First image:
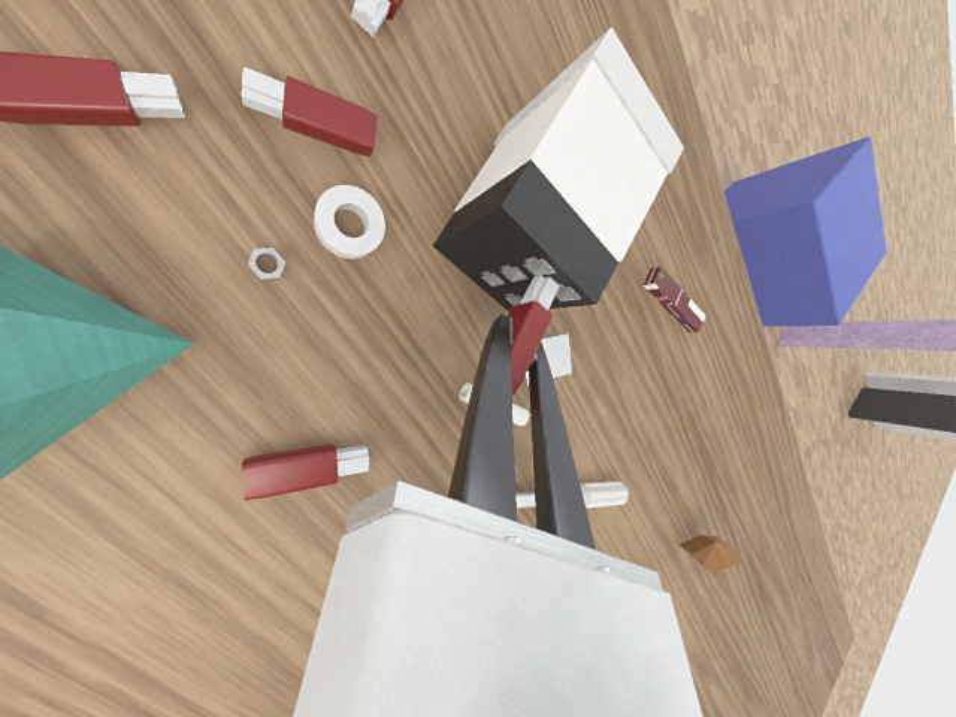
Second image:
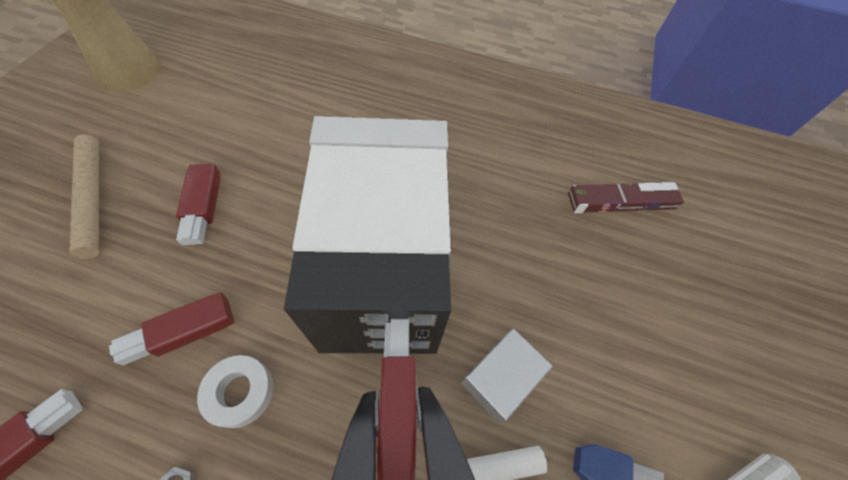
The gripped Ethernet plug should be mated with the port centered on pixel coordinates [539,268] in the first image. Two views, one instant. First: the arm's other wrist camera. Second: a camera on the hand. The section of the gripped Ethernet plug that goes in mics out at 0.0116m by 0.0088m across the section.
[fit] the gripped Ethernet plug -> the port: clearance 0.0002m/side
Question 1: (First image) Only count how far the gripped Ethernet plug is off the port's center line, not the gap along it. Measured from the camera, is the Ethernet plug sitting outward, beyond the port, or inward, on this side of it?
Outward
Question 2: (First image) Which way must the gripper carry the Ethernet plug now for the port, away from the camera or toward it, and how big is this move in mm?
Toward the camera, 7.7 mm.
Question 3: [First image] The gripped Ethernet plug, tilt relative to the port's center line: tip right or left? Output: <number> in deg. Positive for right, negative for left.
-3
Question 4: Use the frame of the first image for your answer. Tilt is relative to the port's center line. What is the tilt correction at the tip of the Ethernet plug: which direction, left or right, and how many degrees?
Right, 3°
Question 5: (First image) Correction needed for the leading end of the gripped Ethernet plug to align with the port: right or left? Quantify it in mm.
5.7 mm left
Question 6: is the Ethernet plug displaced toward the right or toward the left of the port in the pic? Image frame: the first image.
toward the right
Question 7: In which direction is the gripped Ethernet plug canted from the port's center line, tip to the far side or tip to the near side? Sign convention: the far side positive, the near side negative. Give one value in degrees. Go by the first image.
5
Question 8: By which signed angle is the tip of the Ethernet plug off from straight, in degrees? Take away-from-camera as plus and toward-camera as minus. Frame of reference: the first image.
+5°
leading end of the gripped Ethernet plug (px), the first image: (545, 283)
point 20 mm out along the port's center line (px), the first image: (517, 306)
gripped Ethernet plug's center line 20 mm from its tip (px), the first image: (527, 320)
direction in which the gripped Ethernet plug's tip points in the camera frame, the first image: [0.44, -0.85, 0.28]
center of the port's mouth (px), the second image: (377, 319)
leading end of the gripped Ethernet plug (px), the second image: (400, 324)
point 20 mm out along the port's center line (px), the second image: (373, 374)
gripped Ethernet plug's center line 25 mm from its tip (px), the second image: (398, 392)
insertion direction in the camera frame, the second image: [-0.01, -0.87, 0.49]
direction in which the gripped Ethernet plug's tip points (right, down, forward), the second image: [-0.02, -0.81, 0.58]
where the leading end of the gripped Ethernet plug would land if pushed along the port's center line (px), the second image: (400, 323)
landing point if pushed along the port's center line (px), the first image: (546, 282)
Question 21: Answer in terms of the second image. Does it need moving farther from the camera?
No.
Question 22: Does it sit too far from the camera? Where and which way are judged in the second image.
Yes.
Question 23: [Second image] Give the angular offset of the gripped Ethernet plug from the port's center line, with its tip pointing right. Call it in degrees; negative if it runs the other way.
0
